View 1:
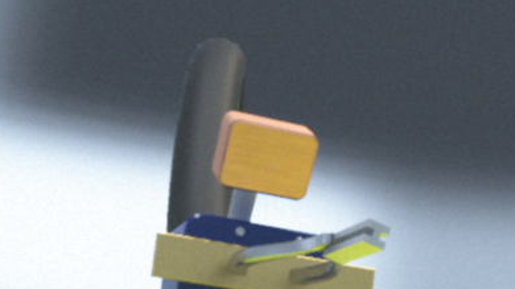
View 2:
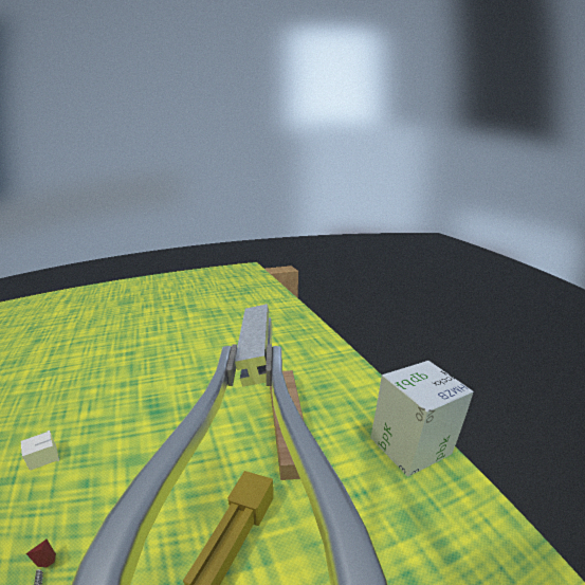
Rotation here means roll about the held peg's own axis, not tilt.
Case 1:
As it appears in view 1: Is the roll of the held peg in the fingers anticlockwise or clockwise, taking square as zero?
clockwise
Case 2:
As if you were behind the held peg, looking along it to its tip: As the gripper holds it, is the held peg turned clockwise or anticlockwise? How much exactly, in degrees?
anticlockwise, 13°
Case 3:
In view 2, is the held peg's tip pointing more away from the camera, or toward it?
away
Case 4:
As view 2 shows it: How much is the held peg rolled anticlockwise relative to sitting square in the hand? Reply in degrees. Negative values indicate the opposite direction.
13
